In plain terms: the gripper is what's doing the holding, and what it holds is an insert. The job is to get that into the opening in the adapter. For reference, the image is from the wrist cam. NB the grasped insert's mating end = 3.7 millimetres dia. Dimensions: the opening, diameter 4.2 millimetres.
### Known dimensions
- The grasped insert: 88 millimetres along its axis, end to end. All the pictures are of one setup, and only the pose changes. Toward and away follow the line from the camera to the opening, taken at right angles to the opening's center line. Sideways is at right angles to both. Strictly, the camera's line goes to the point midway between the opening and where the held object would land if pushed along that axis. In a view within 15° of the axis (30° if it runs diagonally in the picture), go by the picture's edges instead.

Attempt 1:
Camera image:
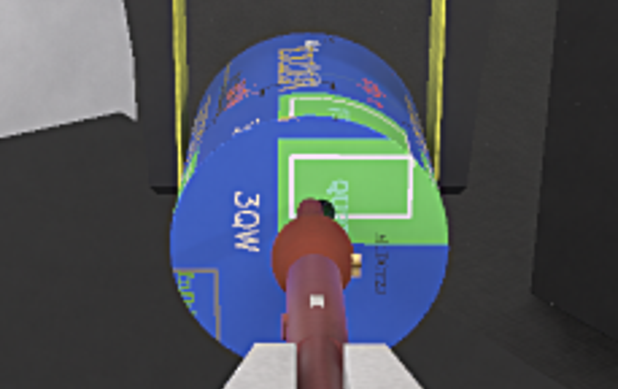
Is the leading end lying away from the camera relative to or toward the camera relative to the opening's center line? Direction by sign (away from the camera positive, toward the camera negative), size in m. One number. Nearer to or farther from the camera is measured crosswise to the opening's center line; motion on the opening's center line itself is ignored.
-0.001

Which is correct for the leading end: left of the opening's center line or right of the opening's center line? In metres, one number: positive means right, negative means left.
-0.002

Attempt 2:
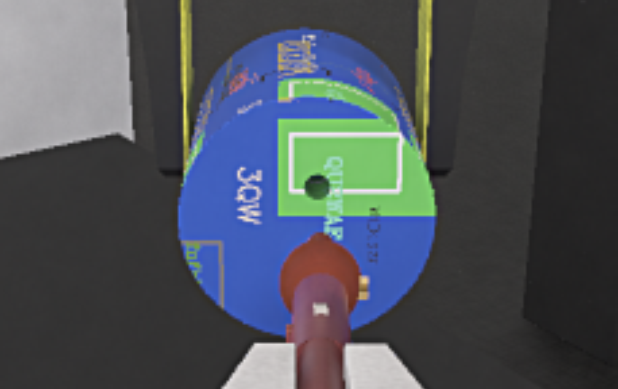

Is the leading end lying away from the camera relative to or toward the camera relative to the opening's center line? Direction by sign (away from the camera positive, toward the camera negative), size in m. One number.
+0.003

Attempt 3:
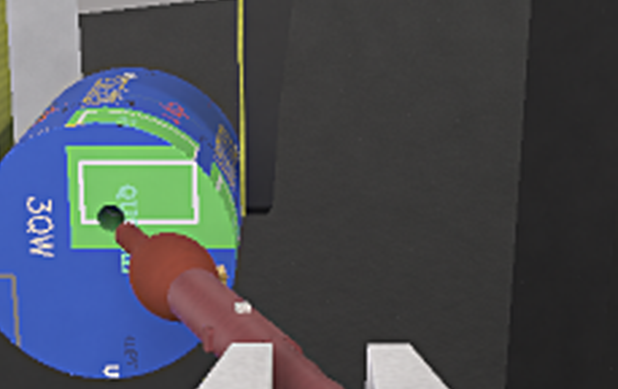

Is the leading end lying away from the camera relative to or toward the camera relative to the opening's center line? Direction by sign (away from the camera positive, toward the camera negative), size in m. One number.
-0.002

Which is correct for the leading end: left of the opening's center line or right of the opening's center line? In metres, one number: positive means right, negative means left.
+0.003

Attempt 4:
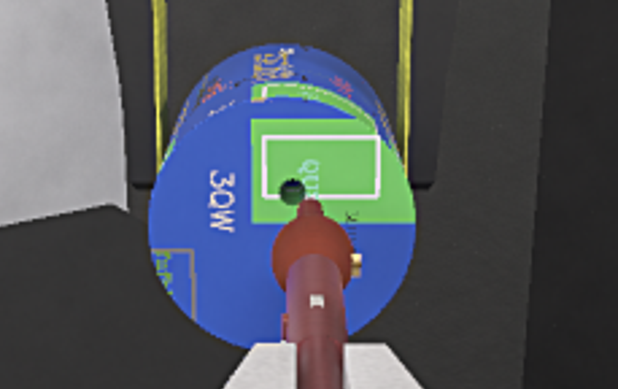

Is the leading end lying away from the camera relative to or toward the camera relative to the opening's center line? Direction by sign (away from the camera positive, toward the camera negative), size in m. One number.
0.000

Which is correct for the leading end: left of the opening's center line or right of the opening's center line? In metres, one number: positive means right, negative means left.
+0.002

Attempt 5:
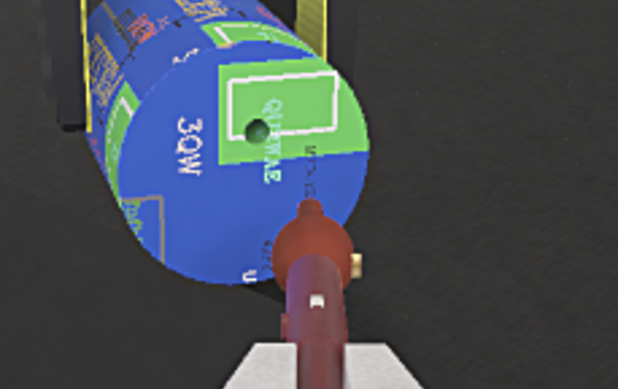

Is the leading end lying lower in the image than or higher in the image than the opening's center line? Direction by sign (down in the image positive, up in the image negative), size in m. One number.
+0.005

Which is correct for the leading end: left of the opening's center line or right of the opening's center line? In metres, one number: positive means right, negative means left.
+0.002

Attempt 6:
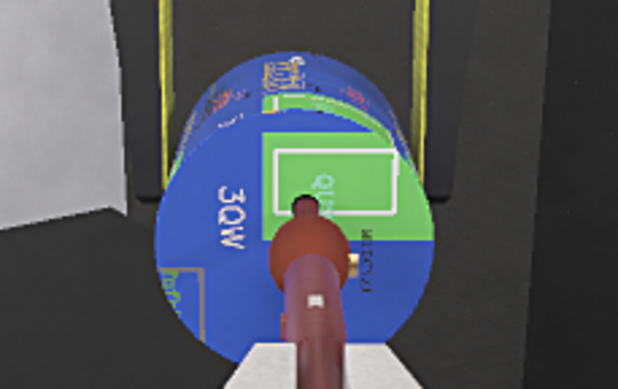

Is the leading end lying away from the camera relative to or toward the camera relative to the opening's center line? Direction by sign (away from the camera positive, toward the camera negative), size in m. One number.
0.000

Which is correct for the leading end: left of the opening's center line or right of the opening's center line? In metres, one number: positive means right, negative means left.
0.000

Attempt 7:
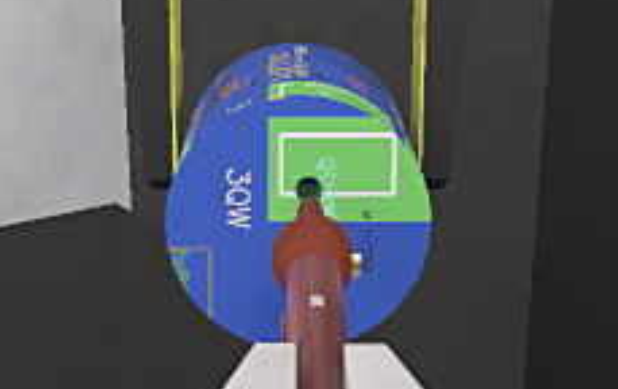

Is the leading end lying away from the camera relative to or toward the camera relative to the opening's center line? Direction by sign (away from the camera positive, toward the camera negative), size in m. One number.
0.000

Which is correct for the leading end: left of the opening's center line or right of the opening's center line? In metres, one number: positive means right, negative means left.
0.000
